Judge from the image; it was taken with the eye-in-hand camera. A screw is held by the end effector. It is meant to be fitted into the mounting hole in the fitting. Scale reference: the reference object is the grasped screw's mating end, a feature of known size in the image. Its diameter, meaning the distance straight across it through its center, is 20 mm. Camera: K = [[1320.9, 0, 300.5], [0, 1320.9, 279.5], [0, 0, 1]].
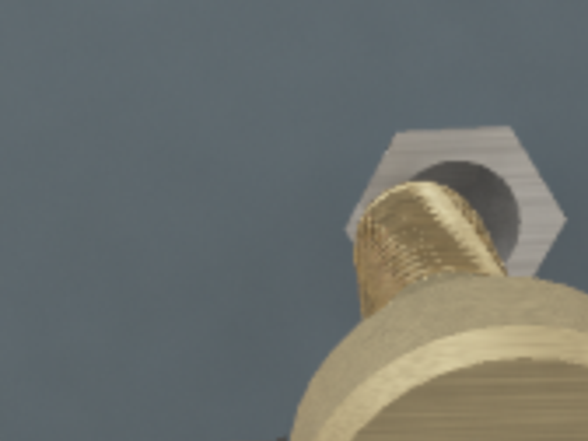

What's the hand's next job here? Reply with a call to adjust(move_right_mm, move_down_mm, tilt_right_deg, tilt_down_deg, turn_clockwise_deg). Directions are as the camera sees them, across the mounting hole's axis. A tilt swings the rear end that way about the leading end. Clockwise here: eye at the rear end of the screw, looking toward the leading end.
adjust(6.7, -0.2, -1, -1, 0)
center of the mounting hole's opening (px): (455, 224)
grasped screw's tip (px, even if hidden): (418, 243)
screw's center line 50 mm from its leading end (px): (455, 360)
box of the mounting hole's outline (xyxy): [390, 160, 520, 286]
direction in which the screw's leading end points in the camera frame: [0.00, -0.29, 0.96]
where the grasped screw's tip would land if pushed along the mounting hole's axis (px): (413, 225)
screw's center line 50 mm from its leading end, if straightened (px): (447, 353)
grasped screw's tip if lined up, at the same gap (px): (462, 242)
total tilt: 1°
